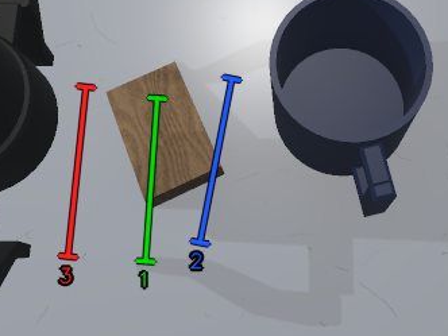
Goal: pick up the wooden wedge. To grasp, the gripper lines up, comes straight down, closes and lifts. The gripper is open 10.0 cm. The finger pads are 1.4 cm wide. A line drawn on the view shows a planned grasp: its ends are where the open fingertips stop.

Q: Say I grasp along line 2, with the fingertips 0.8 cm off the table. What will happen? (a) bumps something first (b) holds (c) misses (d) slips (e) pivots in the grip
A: d
